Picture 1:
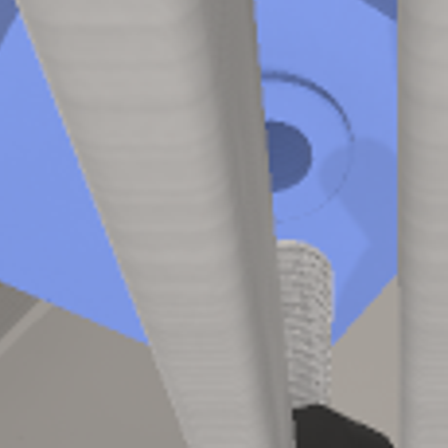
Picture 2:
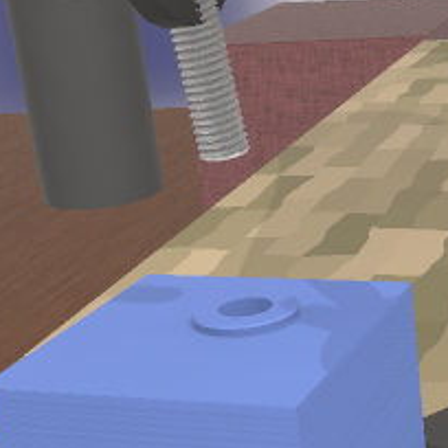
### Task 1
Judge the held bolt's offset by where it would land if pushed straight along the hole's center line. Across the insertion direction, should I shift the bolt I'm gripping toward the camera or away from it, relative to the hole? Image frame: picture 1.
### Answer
I should shift it away from the camera.
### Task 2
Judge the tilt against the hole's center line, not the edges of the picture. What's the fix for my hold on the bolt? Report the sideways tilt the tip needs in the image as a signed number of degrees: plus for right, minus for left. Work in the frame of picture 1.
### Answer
-6°
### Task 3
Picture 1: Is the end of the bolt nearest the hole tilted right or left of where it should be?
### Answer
right
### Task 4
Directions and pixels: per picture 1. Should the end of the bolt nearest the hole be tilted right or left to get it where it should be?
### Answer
left
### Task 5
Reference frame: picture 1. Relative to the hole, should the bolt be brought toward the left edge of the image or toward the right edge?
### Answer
It should be brought toward the left edge.
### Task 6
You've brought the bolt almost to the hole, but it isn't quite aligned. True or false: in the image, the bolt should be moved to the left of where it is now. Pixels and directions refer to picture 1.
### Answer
True
